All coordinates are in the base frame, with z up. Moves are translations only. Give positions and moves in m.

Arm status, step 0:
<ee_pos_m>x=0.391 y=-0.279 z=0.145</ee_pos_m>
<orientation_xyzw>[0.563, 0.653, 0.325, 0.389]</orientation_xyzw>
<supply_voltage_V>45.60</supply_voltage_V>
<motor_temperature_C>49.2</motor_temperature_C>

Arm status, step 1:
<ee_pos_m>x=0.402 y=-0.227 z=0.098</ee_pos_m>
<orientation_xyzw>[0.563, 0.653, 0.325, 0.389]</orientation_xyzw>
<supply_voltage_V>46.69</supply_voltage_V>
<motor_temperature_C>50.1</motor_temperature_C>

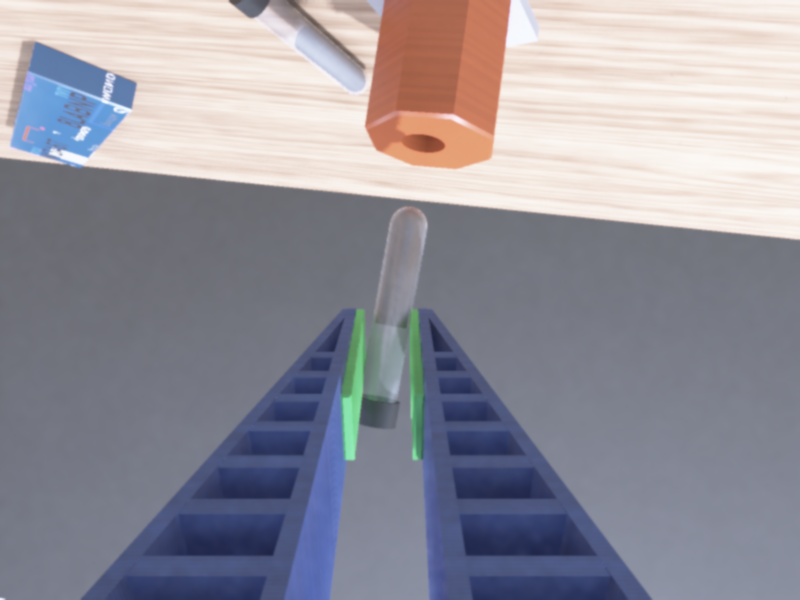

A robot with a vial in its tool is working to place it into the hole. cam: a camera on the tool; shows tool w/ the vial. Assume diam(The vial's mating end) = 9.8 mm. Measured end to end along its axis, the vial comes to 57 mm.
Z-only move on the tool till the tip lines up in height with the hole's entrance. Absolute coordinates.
x=0.402 y=-0.227 z=0.078
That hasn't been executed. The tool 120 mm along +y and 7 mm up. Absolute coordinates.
x=0.402 y=-0.107 z=0.105
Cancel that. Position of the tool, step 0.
x=0.391 y=-0.279 z=0.145
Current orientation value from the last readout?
[0.563, 0.653, 0.325, 0.389]
